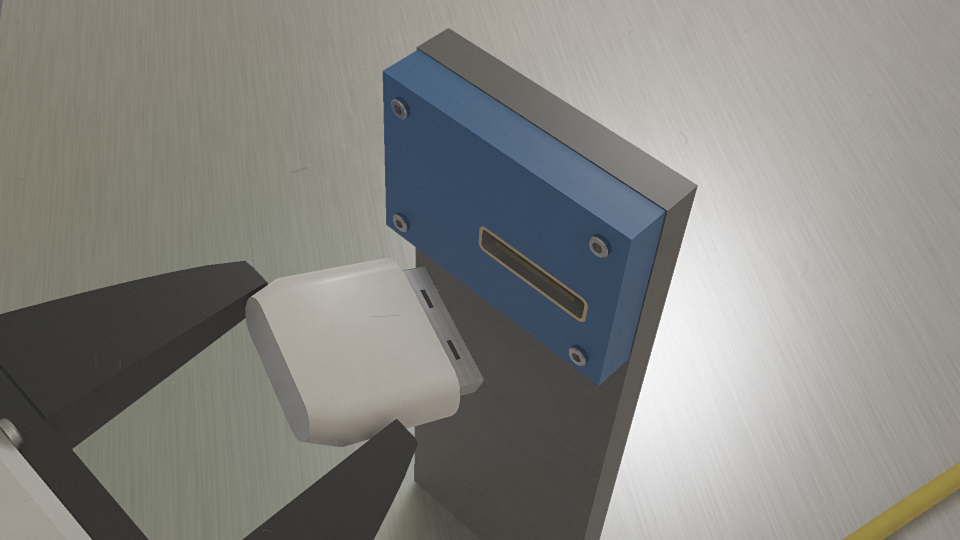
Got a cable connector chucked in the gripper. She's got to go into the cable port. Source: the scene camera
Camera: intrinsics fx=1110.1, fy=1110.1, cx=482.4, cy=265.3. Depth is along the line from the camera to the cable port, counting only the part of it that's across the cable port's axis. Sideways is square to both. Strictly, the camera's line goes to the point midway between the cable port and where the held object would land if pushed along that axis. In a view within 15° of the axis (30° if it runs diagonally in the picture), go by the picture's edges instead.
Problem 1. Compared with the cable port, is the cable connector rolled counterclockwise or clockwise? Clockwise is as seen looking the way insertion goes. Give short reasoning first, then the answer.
Across its leading end, its midline runs from (420, 271) to (480, 386)
Matched to the cable port, that would run from (415, 282) to (486, 375)
So it's rolled about 14° clockwise
Answer: Clockwise
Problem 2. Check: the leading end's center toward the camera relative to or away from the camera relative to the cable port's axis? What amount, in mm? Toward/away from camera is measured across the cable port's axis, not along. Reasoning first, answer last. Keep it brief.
Leading end at (449, 327), cable port at (531, 273)
Gap along the axis ≈ 21.5 mm
Pushed straight in, it lands at (527, 265)
Its miss has a component of 2.3 px toward the camera
Scale that way ≈ 2.76 px/mm
Offset = 2.3 / 2.76 = 0.8 mm
Answer: 0.8 mm toward
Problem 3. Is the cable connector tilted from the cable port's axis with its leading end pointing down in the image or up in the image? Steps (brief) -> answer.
Leading end at (449, 327)
30 mm back along its center line: (300, 362)
If it were straight, that would be at (325, 427)
The difference has a component of 65.3 px up in the image
At about 5.96 px/mm, that's 65.3 / 5.96 = 11.0 mm
Its rear end leans asin(11.0 / 30) = 22° that way, so its leading end points down in the image
Answer: Down
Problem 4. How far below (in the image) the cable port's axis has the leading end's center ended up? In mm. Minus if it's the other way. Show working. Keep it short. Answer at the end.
Leading end at (449, 327), cable port at (531, 273)
Gap along the axis ≈ 21.5 mm
Pushed straight in, it lands at (527, 265)
Its miss has a component of 8.8 px up in the image
Scale that way ≈ 5.21 px/mm
Offset = 8.8 / 5.21 = 1.7 mm
Answer: -1.7
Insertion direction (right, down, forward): [0.68, -0.53, 0.50]
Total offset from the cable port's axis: 1.9 mm
